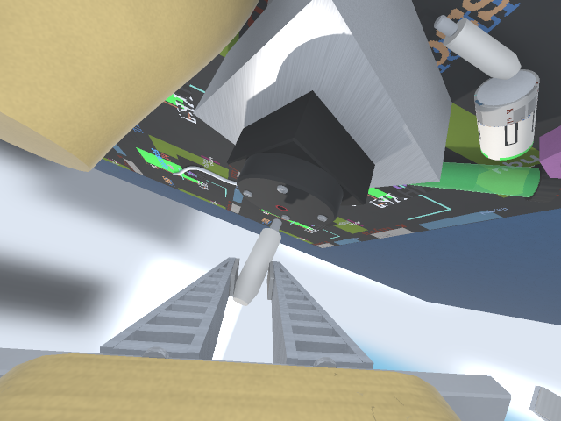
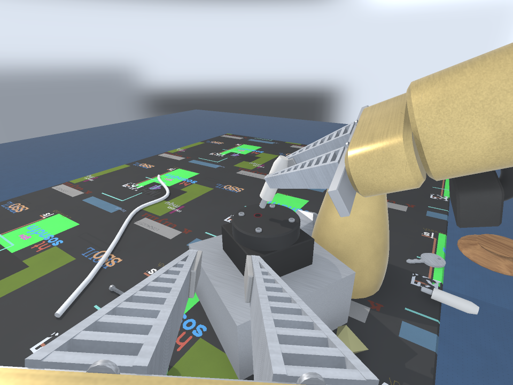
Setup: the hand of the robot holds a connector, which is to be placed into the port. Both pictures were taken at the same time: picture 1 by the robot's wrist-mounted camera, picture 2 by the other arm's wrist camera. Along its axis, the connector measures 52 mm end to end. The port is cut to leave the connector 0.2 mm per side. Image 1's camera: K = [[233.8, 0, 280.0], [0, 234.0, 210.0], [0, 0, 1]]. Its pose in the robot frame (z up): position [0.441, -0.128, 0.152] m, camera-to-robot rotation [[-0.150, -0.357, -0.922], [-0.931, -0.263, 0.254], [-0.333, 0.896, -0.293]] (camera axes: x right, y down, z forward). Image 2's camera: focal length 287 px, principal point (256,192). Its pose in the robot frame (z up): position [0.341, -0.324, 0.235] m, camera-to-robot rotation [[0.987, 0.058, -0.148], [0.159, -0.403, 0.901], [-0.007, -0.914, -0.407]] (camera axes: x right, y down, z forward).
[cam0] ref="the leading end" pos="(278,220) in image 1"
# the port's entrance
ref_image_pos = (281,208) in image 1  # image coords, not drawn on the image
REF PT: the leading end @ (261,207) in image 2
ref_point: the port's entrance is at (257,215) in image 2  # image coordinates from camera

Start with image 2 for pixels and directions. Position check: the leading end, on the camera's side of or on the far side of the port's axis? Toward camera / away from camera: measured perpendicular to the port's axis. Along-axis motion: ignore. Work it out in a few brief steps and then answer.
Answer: Image 2: leading end at (261,207), port at (257,215)
Image 1: leading end at (278,220), port at (281,208)
Let g be the gap along the axis, d the offset away from image 2's camera, and s the offset to the right in image 2
s ≈ 3.6 mm
In image 2 it looks 7.4 mm out along the axis: 0.88 g + 0.48 d = 7.4
In image 1 it looks 0.7 mm across the axis (right is positive): -0.91 d - 0.41 s = 0.7
Solving: g = 9.7 mm, d = -2.4 mm
Answer: camera's side

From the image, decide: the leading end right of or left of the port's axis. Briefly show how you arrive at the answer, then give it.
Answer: Leading end at (261,207), port at (257,215)
Gap along the axis ≈ 9.7 mm
Pushed straight in, it lands at (261,216)
Its miss has a component of 3.8 px right
Scale that way ≈ 1.07 px/mm
Offset = 3.8 / 1.07 = 3.6 mm
Answer: right

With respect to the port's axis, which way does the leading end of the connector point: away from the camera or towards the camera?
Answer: away

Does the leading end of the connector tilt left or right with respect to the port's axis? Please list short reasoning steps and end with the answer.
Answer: Leading end at (261,207)
50 mm back along its center line: (283,159)
If it were straight, that would be at (261,154)
The difference has a component of 21.2 px right
At about 1.19 px/mm, that's 21.2 / 1.19 = 17.8 mm
Its tail end leans asin(17.8 / 50) = 21° that way, so its leading end points left
Answer: left

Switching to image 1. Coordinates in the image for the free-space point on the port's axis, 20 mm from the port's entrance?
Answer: (270,237)

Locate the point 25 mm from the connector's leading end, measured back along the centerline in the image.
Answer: (262,254)

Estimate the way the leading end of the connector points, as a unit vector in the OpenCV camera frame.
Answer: [0.34, -0.71, 0.61]

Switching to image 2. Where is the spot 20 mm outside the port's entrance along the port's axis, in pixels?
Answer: (257,195)

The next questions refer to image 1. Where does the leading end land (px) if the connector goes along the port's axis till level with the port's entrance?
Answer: (283,206)
